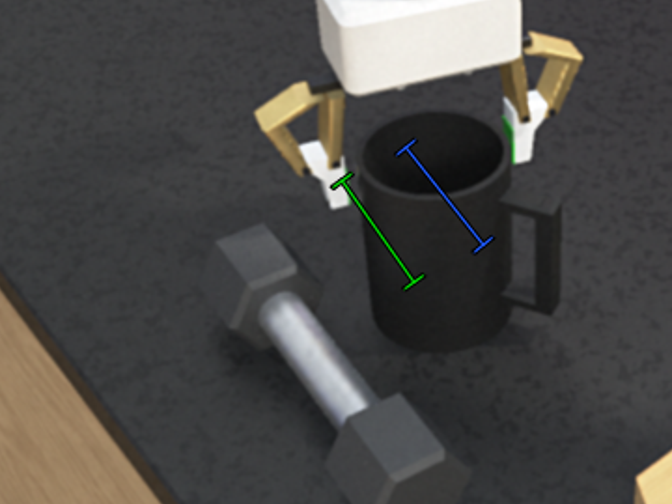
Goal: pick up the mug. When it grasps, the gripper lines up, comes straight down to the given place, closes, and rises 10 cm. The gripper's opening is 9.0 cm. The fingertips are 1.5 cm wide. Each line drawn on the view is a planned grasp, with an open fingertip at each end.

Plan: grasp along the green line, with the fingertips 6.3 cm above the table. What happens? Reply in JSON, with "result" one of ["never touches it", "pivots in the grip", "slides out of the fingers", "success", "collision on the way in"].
{"result": "slides out of the fingers"}
